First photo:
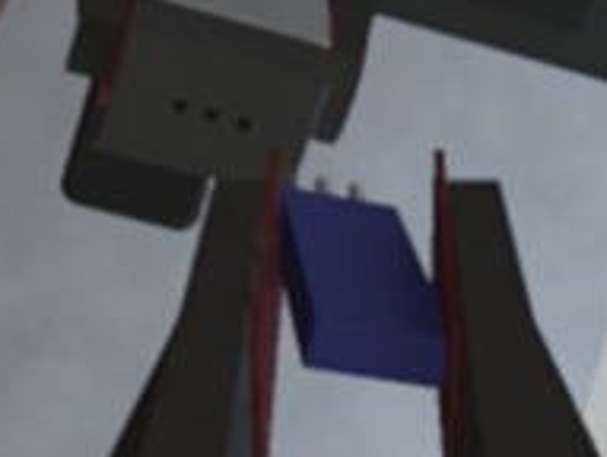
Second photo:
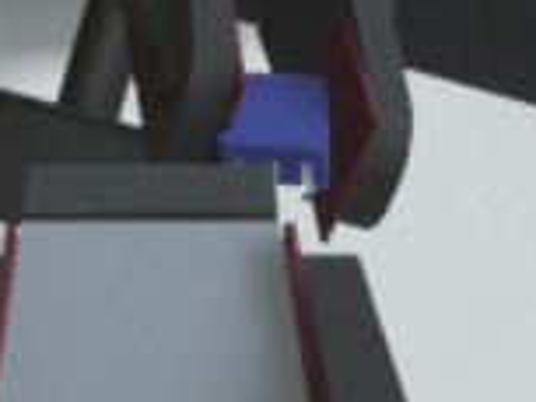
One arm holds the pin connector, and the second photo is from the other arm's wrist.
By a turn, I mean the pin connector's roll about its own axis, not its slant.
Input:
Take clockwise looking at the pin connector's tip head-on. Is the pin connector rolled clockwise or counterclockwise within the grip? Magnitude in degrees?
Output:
15 deg counterclockwise
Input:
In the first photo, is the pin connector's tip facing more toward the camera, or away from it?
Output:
away
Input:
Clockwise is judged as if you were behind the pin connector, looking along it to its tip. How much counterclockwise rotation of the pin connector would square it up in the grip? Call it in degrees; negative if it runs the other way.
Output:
15
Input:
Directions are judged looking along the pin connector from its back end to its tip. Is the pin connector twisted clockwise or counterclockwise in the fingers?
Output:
clockwise
